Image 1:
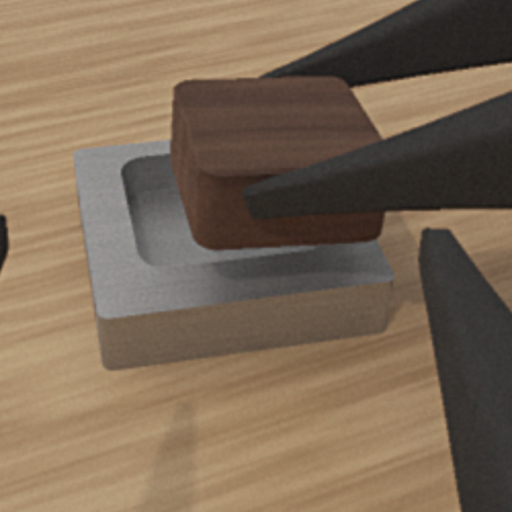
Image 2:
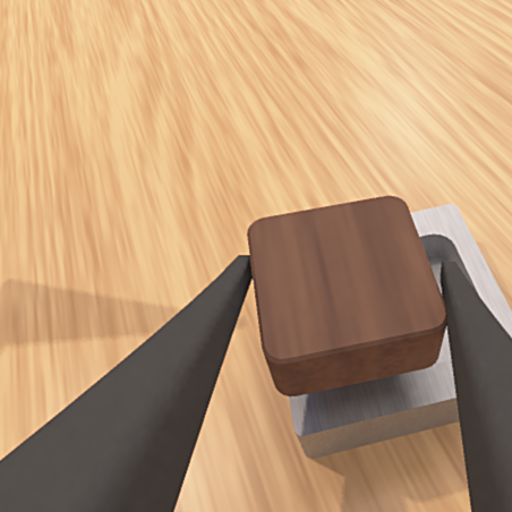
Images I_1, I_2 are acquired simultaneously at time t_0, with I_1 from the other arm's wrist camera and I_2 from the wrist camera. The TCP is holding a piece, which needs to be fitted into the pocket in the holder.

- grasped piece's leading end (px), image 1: (270, 195)
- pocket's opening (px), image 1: (220, 200)
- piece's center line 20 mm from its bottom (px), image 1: (278, 126)
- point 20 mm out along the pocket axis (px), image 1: (220, 140)
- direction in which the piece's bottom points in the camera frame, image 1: [-0.07, 0.83, 0.56]
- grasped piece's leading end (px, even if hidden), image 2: (344, 311)
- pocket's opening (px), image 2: (399, 300)
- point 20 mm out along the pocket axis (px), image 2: (398, 262)
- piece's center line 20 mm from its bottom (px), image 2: (341, 272)
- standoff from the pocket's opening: 15 mm
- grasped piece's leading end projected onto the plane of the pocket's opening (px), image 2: (348, 337)
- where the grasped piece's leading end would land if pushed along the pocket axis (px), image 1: (268, 240)
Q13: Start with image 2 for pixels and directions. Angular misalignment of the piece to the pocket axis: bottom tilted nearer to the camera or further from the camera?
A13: further
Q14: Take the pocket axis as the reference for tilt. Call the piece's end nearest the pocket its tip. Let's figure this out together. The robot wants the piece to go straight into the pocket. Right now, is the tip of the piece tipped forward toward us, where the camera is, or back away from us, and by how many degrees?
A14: Back away from us, 4 degrees.
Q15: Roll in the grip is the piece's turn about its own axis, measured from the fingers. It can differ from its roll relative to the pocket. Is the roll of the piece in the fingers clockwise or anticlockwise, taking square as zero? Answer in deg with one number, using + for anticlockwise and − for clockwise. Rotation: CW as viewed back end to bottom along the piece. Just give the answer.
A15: 15
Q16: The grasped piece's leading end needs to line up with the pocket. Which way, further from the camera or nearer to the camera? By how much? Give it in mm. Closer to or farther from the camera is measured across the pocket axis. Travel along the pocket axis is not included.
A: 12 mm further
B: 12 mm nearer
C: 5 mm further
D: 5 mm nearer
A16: A
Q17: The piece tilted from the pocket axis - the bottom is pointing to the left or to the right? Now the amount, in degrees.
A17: left, 4°
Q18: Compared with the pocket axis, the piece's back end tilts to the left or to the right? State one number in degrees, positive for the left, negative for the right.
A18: -4
